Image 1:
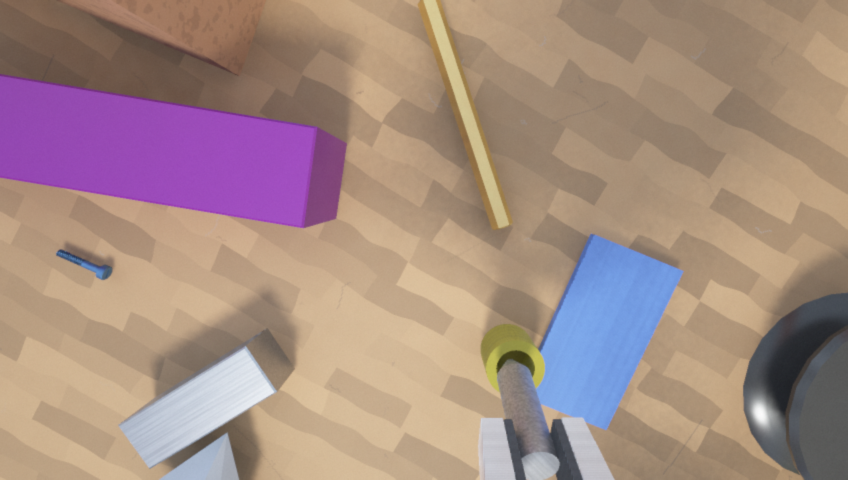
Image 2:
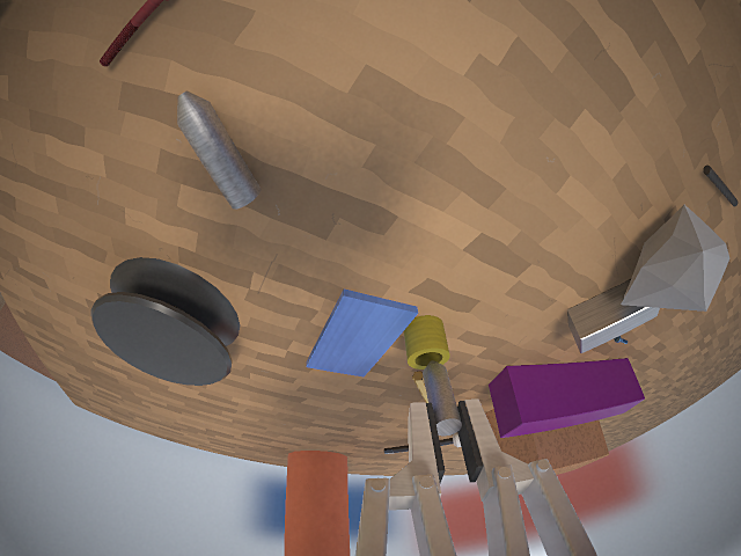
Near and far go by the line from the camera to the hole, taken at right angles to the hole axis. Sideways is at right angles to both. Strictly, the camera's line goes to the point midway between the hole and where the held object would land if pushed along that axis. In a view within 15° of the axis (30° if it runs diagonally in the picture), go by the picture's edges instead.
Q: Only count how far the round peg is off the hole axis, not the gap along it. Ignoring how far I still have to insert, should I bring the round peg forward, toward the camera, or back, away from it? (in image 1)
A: I should bring it back.
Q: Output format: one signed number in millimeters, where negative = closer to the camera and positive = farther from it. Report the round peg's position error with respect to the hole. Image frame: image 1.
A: -3.1
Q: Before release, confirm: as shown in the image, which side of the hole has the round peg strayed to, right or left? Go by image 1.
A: Left
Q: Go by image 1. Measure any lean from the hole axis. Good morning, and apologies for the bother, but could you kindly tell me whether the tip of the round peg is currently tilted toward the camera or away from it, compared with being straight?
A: Toward
